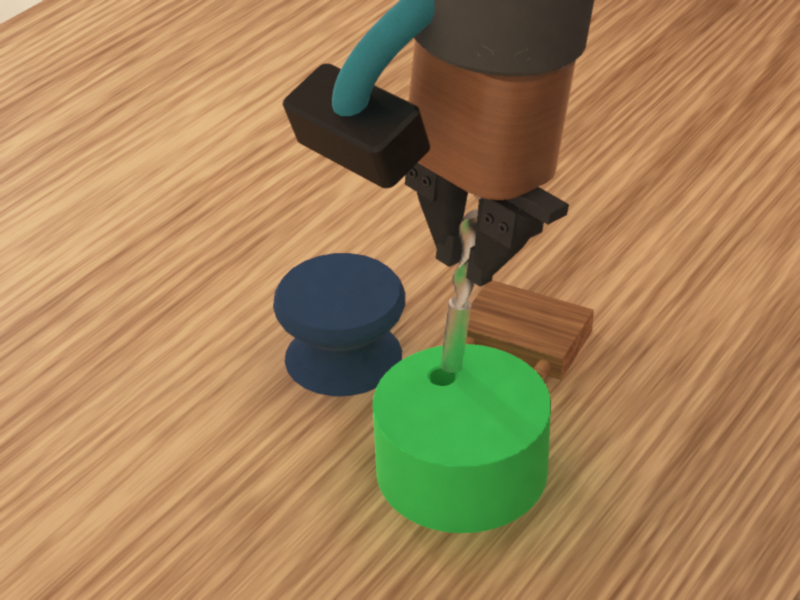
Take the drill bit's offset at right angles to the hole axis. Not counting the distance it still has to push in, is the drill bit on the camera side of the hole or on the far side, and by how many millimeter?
On the far side, 4.5 mm.
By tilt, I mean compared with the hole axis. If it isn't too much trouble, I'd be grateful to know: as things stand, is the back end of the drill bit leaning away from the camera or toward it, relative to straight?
Away
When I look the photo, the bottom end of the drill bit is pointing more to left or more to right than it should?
left
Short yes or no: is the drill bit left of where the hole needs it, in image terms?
No
